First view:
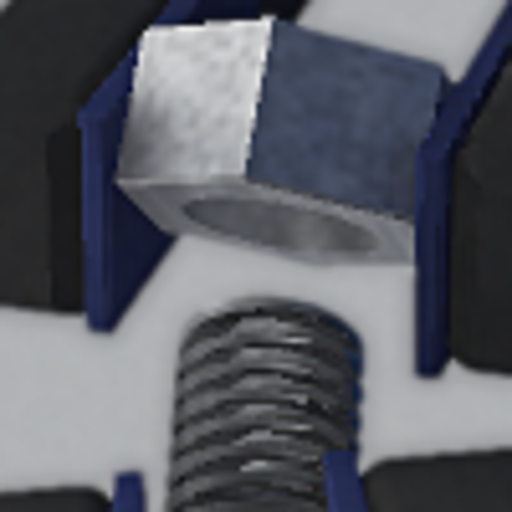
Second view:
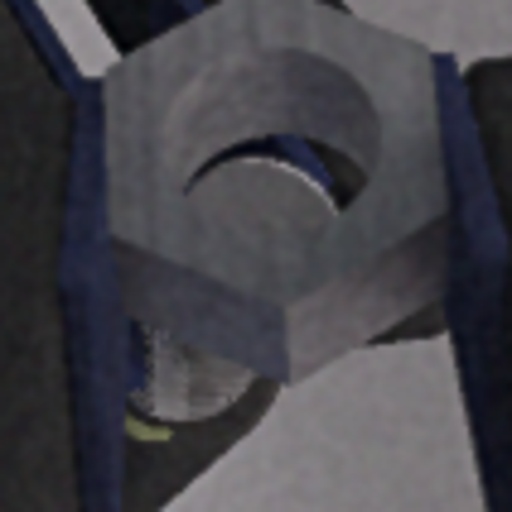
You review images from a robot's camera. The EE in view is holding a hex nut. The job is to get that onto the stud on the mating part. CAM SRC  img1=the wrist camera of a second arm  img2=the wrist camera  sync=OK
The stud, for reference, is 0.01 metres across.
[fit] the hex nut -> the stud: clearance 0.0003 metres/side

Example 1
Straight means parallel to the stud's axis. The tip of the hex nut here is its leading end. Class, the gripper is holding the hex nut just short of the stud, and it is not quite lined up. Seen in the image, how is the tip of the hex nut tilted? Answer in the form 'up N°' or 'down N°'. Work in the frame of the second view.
down 18°

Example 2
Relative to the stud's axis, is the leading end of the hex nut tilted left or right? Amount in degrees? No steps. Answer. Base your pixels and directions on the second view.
Right, 11°

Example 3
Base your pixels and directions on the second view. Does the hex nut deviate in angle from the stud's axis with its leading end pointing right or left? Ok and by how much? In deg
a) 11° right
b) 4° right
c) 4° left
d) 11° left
a
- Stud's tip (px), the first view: [272, 341]
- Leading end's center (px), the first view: [281, 226]
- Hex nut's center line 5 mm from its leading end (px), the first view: [297, 135]
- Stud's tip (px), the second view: [257, 246]
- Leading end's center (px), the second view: [278, 224]
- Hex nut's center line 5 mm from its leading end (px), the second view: [275, 174]
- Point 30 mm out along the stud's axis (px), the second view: [362, 116]
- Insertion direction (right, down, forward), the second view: [-0.11, 0.34, 0.93]
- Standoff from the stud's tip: 7.1 mm
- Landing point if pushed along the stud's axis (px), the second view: [257, 250]
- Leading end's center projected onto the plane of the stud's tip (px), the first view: [273, 343]
